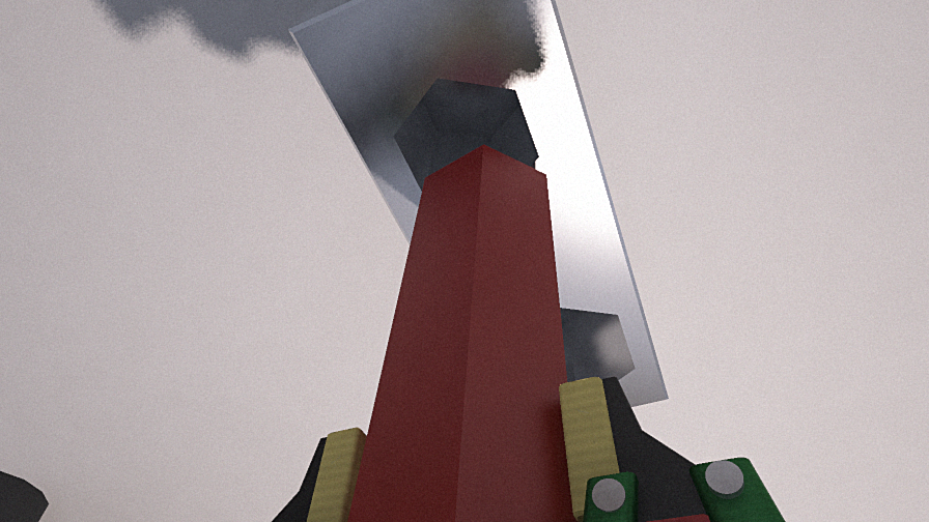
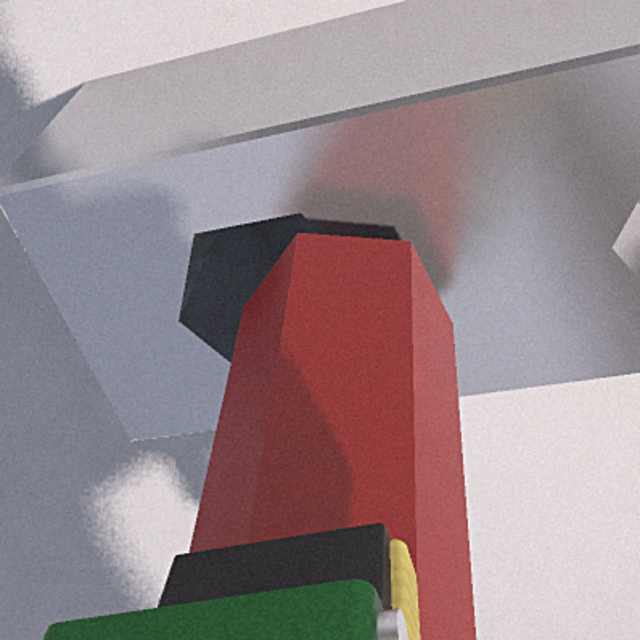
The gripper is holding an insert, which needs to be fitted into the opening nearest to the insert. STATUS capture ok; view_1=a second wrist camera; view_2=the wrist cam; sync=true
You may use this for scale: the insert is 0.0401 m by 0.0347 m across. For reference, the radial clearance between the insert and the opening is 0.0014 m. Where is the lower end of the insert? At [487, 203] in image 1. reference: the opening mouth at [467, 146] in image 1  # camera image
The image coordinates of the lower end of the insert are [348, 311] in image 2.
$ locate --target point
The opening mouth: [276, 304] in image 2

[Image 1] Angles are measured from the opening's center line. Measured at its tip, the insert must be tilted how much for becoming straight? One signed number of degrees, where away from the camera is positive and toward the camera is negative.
+3.2°
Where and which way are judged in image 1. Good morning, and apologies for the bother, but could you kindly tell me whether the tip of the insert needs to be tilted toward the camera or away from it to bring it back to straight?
Away
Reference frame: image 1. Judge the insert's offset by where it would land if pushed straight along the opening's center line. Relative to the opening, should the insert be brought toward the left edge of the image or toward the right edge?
It should be brought toward the left edge.
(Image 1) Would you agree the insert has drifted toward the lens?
No
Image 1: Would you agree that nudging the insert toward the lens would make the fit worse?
No
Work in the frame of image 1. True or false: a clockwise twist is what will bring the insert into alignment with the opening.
False
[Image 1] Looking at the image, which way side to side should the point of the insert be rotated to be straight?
Left
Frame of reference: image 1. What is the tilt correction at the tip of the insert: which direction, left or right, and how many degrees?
Left, 1.9°
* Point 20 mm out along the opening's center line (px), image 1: [465, 179]
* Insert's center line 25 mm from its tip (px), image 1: [484, 256]
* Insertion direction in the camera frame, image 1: [0.02, -0.60, 0.80]
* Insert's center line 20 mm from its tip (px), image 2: [343, 380]
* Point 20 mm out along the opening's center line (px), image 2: [259, 365]
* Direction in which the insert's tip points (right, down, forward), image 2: [0.06, -0.68, 0.73]
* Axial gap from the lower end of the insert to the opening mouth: 7.2 mm
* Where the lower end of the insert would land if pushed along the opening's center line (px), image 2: [351, 291]
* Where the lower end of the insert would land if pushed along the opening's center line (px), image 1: [486, 191]
